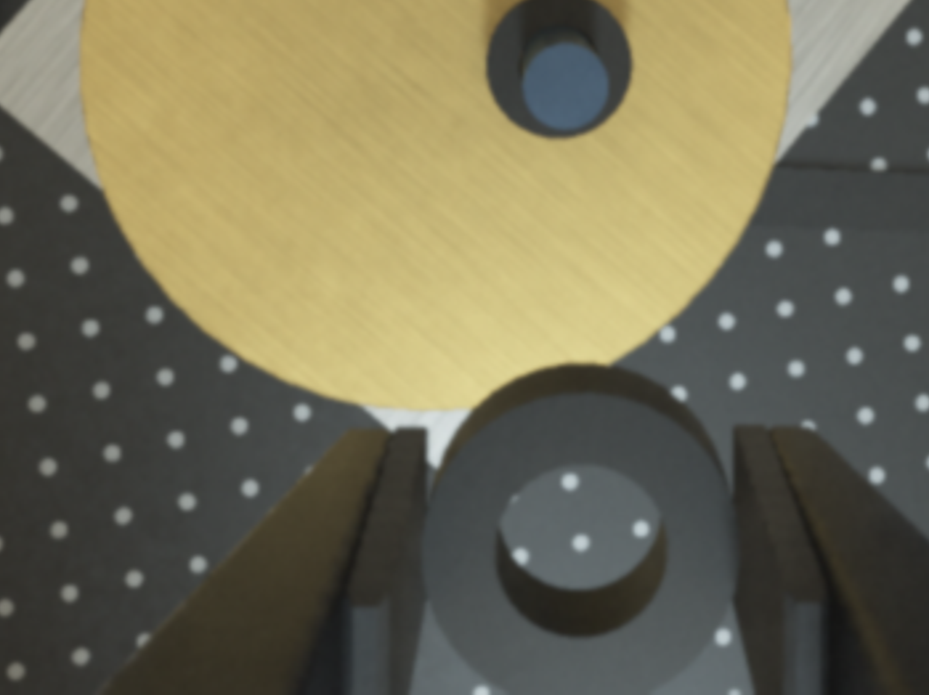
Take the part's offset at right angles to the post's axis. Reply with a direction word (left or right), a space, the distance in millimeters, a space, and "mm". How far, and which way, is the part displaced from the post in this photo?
left 1.5 mm

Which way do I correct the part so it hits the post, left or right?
right

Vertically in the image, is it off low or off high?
Low

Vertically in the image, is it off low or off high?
Low

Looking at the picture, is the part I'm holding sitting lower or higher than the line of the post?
lower
